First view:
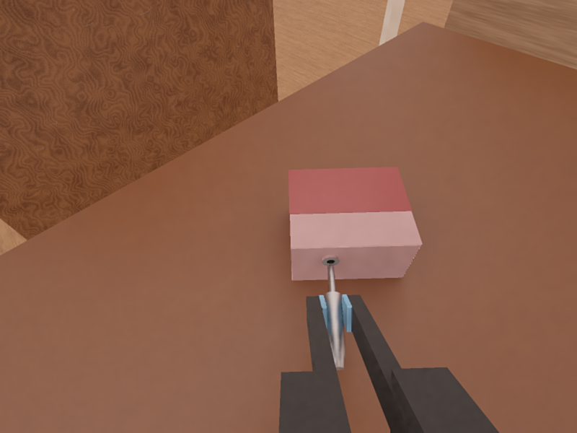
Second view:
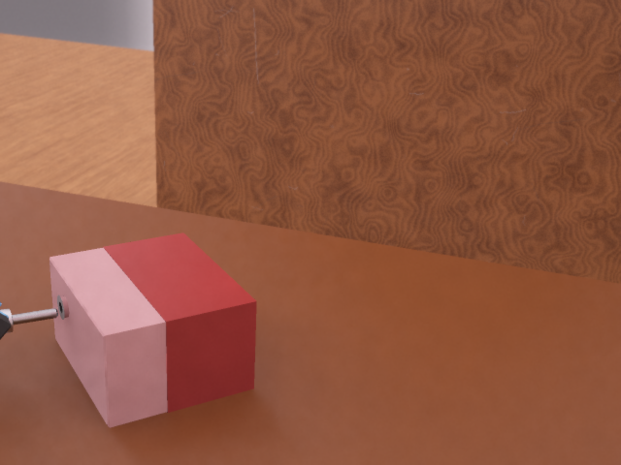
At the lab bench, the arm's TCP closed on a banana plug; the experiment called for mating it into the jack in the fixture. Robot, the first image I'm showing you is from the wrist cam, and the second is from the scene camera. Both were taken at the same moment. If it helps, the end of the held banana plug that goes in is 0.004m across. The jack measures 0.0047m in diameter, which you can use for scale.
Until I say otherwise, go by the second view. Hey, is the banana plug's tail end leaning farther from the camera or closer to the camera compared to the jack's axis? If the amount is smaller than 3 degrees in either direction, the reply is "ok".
ok
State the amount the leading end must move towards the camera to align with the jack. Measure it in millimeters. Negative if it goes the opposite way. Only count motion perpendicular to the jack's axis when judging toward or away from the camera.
1.1
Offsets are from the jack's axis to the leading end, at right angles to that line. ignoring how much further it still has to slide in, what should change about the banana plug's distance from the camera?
make it closer
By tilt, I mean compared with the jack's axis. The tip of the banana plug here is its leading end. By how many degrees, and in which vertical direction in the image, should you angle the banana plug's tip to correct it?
3° up
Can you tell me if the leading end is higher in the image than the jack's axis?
no
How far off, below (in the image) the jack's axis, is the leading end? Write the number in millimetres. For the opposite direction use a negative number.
1.8
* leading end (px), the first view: (330, 265)
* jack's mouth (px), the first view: (330, 261)
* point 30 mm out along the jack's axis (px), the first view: (336, 313)
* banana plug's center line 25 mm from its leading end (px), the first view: (333, 308)
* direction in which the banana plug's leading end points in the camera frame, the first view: [0.02, -0.77, 0.64]
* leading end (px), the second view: (57, 312)
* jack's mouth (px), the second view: (60, 307)
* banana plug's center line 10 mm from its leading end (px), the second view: (31, 316)
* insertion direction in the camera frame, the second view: [0.86, -0.16, 0.48]
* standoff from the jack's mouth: 1.6 mm
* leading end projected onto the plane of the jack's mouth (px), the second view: (61, 311)
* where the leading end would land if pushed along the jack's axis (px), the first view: (330, 263)
